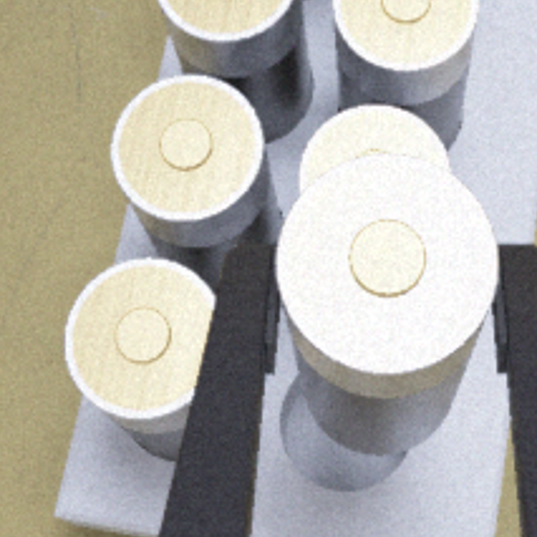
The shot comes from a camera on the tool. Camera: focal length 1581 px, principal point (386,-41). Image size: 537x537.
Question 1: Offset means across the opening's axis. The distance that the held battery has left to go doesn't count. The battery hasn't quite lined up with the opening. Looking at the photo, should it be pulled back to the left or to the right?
It should be pulled back to the left.
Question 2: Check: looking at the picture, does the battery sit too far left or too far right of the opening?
Too far right
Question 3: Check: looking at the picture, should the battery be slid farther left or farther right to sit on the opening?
Farther left
